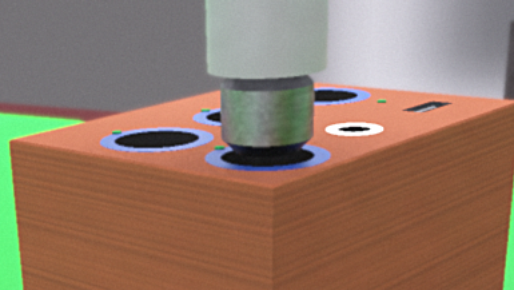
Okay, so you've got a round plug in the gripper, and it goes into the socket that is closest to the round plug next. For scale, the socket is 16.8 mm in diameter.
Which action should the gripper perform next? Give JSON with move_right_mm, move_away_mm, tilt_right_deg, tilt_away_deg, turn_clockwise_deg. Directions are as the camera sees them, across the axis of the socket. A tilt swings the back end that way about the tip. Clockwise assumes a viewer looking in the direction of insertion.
{"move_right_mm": 0.0, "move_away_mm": 0.0, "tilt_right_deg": 0, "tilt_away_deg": 0, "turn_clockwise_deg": 0}
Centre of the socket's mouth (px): (267, 156)
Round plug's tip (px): (267, 149)
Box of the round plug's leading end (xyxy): [235, 142, 299, 157]
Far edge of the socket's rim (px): (267, 146)
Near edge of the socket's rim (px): (267, 167)
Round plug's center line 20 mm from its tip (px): (267, 32)
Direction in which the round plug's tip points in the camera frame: [0.05, 0.91, 0.41]
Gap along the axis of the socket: 1 mm
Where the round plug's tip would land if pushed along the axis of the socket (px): (267, 156)
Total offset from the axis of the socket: 0 mm
